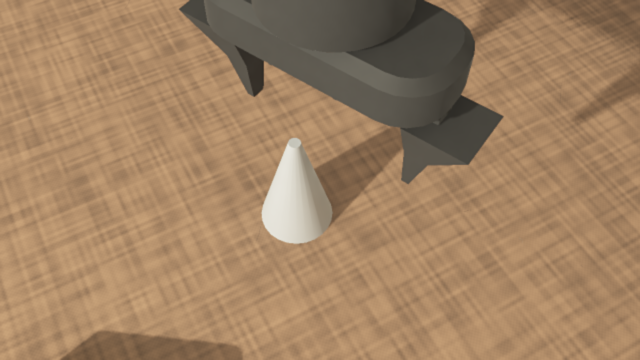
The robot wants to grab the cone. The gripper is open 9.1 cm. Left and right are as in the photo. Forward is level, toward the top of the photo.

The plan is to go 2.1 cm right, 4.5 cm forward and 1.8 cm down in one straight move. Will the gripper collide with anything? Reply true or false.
false
